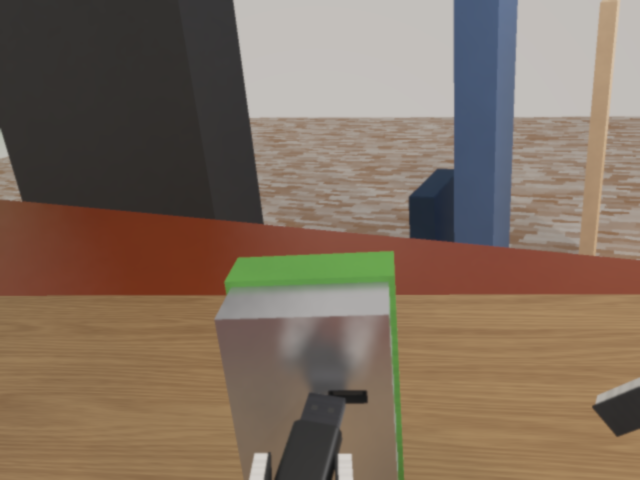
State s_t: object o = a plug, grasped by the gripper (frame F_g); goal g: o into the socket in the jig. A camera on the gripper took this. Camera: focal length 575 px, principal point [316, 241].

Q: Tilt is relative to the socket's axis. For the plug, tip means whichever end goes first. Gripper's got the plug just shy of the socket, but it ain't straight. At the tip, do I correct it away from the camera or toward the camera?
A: Away
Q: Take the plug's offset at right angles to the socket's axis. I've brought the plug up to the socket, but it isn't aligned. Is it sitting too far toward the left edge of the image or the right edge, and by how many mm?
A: The left edge, 6.5 mm
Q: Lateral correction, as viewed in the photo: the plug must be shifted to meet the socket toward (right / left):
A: Right
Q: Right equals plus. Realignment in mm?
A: 6.5 mm
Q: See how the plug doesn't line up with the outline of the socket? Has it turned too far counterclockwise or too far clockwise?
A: clockwise
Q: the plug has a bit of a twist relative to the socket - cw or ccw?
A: cw
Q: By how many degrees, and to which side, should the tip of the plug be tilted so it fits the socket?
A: 8° to the left
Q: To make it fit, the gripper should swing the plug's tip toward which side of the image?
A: Left
